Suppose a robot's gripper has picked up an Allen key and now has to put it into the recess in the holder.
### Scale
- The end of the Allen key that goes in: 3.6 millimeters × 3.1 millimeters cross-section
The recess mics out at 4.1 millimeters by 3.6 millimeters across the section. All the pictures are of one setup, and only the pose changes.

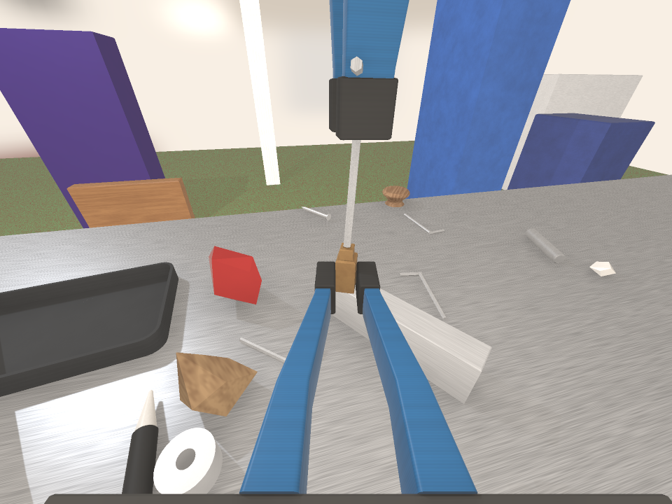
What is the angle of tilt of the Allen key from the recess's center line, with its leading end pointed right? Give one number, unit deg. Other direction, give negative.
-3
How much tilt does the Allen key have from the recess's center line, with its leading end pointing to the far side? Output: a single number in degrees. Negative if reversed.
-10
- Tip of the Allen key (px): [347, 246]
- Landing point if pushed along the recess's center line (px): [347, 248]
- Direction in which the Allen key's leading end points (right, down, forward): [-0.07, 0.92, 0.38]
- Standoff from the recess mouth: 1 mm

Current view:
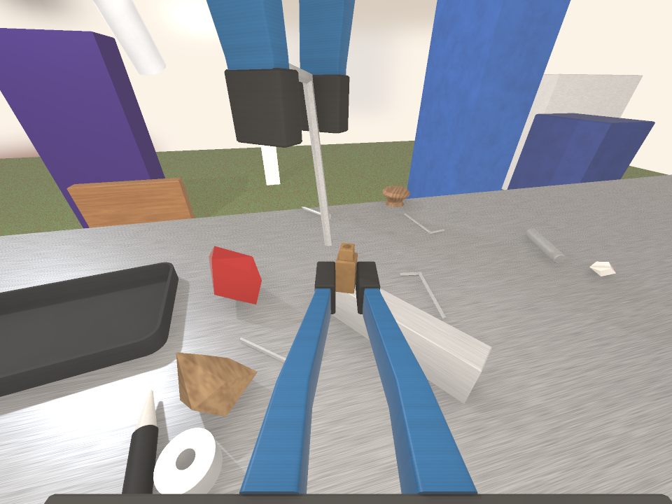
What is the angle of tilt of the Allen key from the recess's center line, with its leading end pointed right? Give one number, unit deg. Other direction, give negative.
+6
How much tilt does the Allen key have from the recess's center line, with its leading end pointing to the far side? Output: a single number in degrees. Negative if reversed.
-4
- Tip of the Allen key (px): [328, 244]
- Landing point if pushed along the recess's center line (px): [328, 247]
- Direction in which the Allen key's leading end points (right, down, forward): [0.10, 0.88, 0.47]
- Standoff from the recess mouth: 2 mm

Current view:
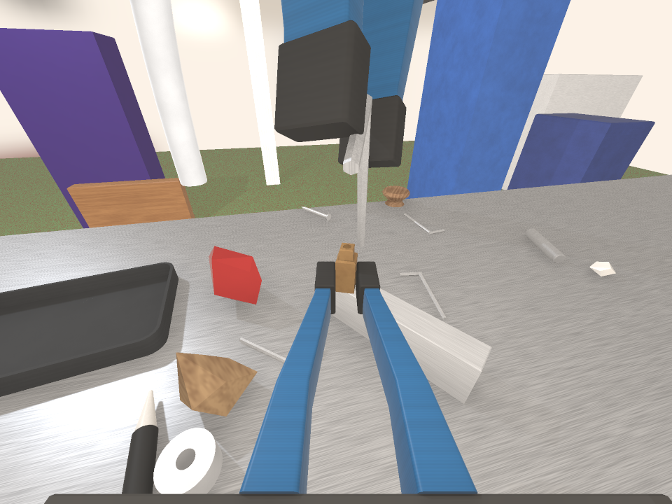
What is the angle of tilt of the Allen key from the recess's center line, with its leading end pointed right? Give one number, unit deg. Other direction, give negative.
+2
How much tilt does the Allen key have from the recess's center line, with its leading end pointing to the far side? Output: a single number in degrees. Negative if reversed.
+27
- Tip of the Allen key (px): [360, 244]
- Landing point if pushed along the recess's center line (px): [360, 247]
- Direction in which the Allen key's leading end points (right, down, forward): [0.07, 0.51, 0.86]
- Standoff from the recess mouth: 2 mm

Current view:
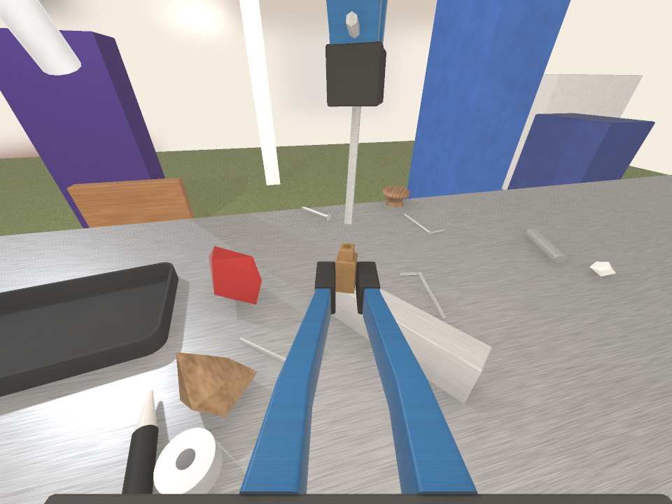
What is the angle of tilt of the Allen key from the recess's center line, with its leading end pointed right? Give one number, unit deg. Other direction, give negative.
-2
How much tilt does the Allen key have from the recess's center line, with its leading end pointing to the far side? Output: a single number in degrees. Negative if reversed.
-15
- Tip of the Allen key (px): [348, 223]
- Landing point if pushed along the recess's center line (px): [347, 246]
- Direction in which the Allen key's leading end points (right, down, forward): [-0.06, 0.96, 0.29]
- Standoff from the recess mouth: 11 mm

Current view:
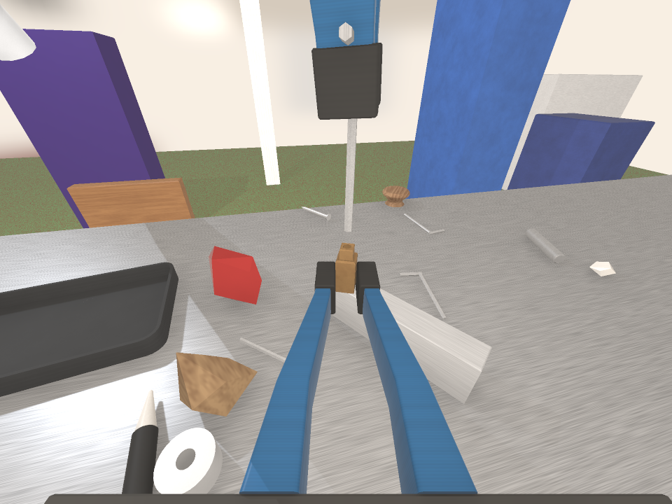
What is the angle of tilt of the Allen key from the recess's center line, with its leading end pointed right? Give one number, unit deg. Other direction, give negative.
0
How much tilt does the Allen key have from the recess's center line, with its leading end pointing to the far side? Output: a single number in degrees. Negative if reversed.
-2
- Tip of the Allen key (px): [348, 230]
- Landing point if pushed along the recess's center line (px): [347, 248]
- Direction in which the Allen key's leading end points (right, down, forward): [-0.01, 0.87, 0.49]
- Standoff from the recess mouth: 9 mm
